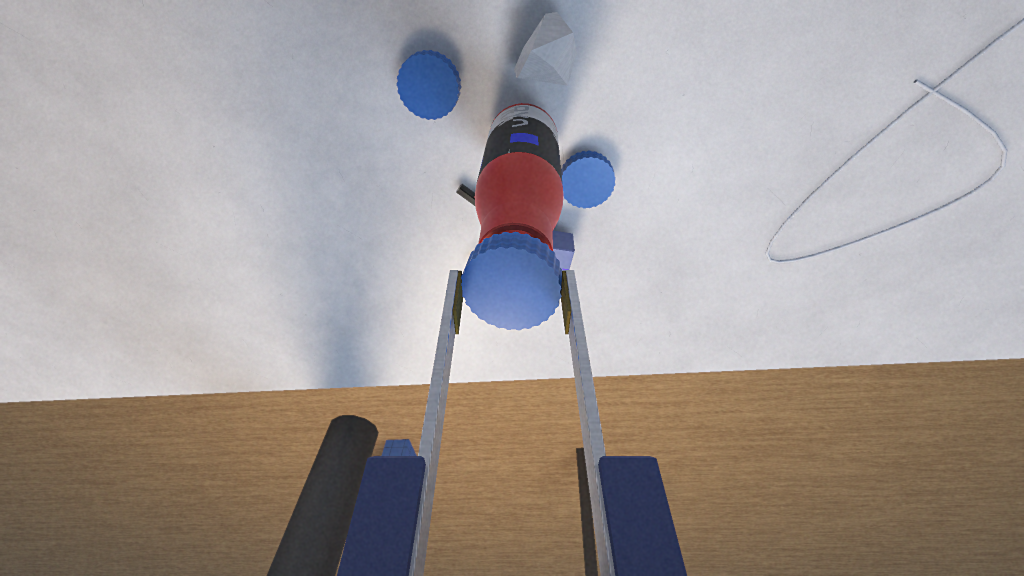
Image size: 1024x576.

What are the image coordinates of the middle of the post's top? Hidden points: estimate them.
[514, 257]

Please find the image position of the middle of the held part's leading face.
[514, 274]

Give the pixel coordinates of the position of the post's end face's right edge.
[551, 259]

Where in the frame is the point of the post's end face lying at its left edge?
[478, 254]

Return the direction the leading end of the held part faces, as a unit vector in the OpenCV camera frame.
[0.13, -0.57, 0.81]

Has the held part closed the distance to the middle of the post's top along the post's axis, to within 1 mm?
no

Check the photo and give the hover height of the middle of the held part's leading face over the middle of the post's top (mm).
16

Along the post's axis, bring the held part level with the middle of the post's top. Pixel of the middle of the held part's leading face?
[515, 251]

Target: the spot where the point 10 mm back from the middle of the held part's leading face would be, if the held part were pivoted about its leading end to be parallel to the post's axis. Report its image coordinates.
[512, 290]

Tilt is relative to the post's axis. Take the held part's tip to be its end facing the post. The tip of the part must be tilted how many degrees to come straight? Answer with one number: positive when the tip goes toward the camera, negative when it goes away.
+3°

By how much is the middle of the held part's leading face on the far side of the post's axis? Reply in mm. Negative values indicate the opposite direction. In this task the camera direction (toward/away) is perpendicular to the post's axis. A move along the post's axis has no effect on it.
-3

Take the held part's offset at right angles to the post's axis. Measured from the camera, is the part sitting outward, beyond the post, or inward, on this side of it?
Inward

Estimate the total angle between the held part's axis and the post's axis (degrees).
6
